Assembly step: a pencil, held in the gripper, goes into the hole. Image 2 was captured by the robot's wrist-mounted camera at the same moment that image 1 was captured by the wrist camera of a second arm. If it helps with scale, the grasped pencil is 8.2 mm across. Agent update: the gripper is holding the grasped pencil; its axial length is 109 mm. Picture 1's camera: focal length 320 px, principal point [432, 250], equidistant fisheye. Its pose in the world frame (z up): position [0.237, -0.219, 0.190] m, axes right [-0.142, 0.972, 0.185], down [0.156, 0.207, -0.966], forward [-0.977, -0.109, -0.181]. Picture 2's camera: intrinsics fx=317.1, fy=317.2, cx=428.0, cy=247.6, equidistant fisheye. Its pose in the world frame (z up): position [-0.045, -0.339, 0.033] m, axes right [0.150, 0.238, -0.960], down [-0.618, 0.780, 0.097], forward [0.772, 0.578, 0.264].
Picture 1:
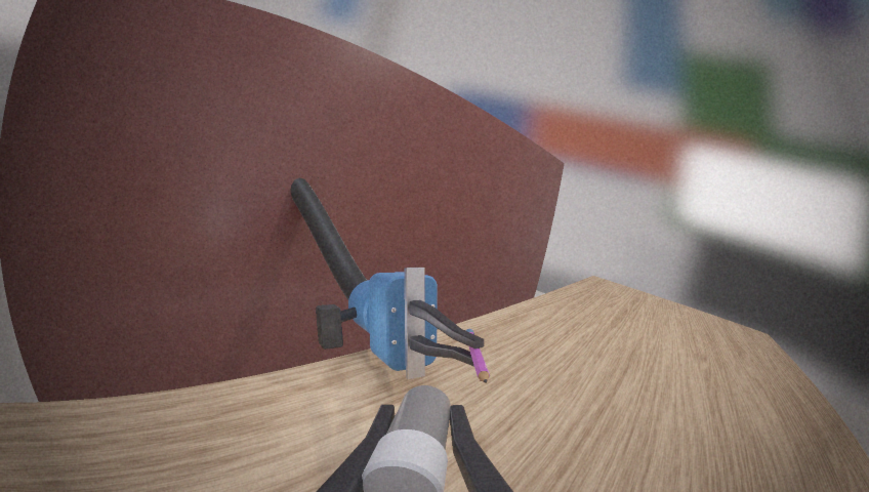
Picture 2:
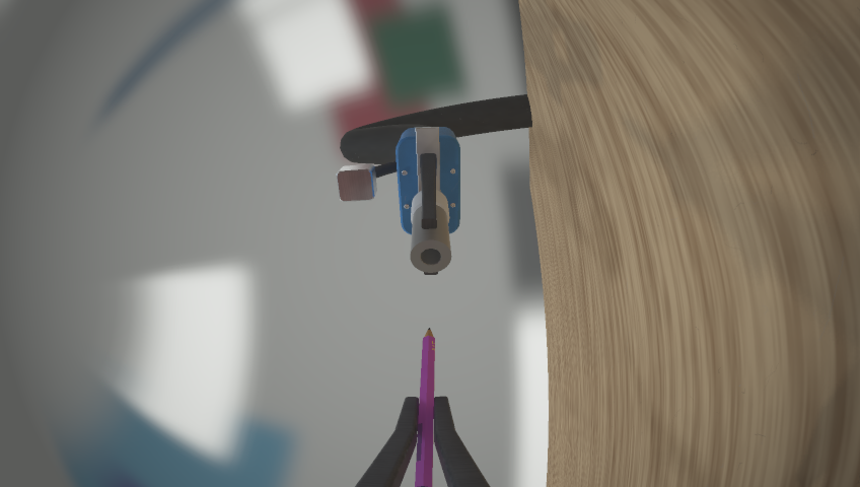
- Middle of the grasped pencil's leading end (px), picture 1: [485, 382]
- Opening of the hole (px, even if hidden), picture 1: [426, 407]
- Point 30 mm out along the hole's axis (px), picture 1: [432, 384]
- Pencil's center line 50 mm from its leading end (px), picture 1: [476, 354]
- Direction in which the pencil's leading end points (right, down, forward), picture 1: [-0.02, 0.03, -1.00]
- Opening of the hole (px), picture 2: [430, 257]
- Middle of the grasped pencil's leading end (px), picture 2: [429, 328]
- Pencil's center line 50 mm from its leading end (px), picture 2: [426, 397]
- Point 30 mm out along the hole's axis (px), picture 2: [431, 291]
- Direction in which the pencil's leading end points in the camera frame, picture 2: [0.03, -0.52, 0.86]
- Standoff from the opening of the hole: 30 mm
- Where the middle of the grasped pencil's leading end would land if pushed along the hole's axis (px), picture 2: [429, 294]
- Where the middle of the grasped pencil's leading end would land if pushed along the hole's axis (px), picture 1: [488, 405]

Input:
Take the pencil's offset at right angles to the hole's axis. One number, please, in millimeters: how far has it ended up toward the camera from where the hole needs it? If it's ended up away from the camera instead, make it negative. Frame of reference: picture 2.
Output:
-32 mm

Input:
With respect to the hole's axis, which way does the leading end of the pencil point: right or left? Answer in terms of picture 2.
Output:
Right

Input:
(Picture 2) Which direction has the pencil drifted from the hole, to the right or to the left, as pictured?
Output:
It has drifted to the left.

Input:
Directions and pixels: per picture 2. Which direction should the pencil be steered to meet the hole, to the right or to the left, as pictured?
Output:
It should be steered to the right.

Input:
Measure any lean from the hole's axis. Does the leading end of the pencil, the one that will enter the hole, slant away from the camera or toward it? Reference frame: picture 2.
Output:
away

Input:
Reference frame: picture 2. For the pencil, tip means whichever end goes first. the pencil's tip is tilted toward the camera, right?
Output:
no

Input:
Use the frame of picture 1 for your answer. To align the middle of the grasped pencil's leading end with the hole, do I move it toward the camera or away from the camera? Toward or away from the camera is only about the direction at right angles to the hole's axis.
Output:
Away

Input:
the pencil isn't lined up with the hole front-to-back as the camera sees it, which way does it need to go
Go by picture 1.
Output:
back, away from the camera
